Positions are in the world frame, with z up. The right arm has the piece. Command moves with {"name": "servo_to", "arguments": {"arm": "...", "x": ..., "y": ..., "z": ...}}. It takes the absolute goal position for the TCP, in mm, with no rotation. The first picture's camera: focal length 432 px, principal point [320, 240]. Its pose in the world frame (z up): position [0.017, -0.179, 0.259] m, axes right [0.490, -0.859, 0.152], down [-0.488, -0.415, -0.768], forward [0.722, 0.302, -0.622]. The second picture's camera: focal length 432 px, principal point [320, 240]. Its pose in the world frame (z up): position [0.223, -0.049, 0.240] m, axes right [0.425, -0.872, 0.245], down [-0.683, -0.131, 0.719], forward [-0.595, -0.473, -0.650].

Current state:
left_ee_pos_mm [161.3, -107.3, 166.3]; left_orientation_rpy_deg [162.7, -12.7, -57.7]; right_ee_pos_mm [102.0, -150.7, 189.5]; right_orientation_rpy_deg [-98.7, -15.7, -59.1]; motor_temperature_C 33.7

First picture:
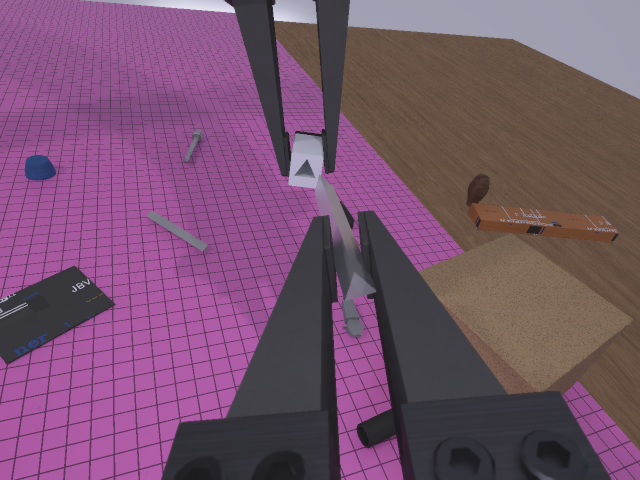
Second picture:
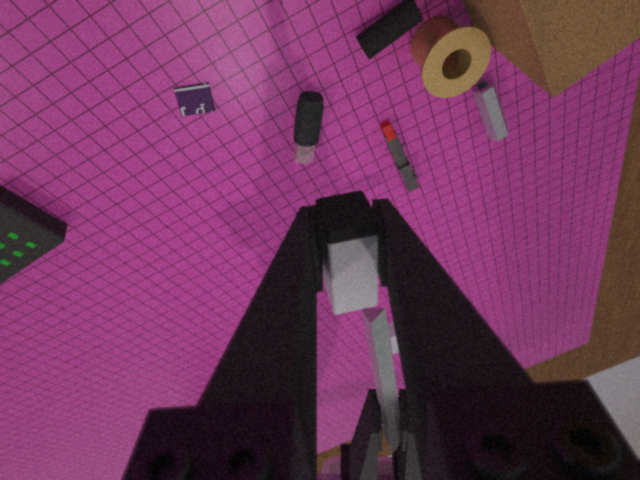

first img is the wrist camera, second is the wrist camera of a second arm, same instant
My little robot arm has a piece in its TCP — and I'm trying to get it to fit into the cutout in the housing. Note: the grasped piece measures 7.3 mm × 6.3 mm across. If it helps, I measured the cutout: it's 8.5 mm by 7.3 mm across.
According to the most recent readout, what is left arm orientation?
[162.7, -12.7, -57.7]

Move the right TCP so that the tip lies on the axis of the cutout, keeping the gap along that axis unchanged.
{"name": "servo_to", "arguments": {"arm": "right", "x": 98.9, "y": -145.1, "z": 189.4}}
